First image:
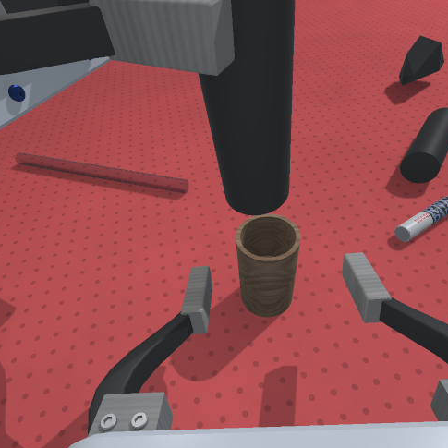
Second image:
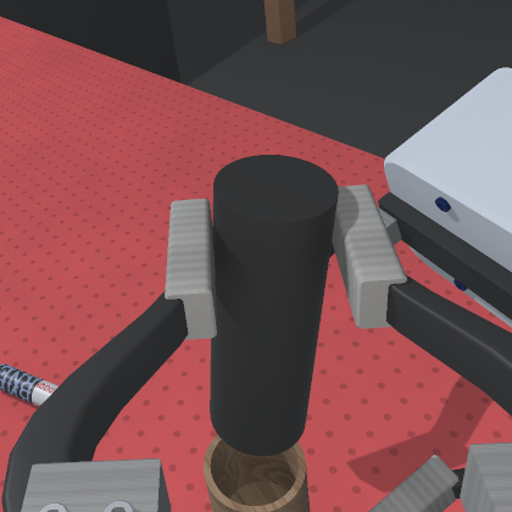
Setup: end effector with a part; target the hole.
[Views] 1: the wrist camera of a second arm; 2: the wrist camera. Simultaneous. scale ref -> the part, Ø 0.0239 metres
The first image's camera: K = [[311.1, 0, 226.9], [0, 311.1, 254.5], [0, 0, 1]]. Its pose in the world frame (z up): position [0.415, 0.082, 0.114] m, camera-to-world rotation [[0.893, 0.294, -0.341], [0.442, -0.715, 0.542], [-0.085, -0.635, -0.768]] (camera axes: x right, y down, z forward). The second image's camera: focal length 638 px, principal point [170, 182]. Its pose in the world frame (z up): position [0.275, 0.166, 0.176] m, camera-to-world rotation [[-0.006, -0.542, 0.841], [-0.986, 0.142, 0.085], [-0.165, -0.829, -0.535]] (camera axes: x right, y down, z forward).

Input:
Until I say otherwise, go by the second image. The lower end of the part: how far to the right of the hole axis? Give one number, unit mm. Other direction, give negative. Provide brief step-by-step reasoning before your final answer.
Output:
Bottom at [257, 413], hole at [254, 463]
Gap along the axis ≈ 26.3 mm
Pushed straight in, it lands at [266, 474]
Its miss has a component of 10.6 px right
Scale that way ≈ 3.64 px/mm
Offset = 10.6 / 3.64 = 2.9 mm
Final answer: +2.9
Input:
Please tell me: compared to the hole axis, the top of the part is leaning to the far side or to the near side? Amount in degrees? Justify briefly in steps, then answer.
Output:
Bottom at [257, 413]
50 mm back along its center line: [269, 258]
If it were straight, that would be at [235, 261]
The difference has a component of 0.1 px to the near side
At about 3.13 px/mm, that's 0.1 / 3.13 = 0.0 mm
Its top leans asin(0.0 / 50) = 0° that way
Final answer: 0°
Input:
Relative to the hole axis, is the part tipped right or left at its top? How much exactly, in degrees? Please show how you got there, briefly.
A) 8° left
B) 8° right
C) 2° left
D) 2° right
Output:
Bottom at [257, 413]
50 mm back along its center line: [269, 258]
If it were straight, that would be at [235, 261]
The difference has a component of 34.4 px right
At about 4.82 px/mm, that's 34.4 / 4.82 = 7.1 mm
Its top leans asin(7.1 / 50) = 8° that way, so its bottom points left
Final answer: B
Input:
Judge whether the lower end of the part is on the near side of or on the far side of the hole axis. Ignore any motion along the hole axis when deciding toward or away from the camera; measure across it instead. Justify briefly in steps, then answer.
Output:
The second image: bottom at [257, 413], hole at [254, 463]
The first image: bottom at [256, 190], hole at [267, 235]
Let g be the gap along the axis, d the offset away from the second image's camera, and s the offset to the right in the second image
s ≈ 2.9 mm
In the second image it looks 11.3 mm out along the axis: 0.55 g + 0.84 d - 0.01 s = 11.3
In the first image it looks 16.8 mm out along the axis: 0.68 g - 0.25 d - 0.69 s = 16.8
Solving: g = 26.3 mm, d = -3.7 mm
Final answer: Near side
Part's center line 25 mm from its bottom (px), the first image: [251, 133]
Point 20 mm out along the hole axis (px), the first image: [268, 200]
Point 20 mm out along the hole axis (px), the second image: [246, 418]
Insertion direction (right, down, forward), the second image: [0.17, 0.83, 0.53]
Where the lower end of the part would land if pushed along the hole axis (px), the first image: [257, 238]
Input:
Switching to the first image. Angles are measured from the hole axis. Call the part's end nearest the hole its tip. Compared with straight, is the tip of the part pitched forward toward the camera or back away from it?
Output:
The tip is pitched back away from the camera.
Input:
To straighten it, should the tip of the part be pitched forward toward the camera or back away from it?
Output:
The tip should be pitched forward toward the camera.
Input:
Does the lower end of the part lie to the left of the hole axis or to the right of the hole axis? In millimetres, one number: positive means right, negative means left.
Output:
-4.5
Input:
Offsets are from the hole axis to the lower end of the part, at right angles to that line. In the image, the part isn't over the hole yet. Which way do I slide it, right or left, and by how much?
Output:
Right, 4.5 mm
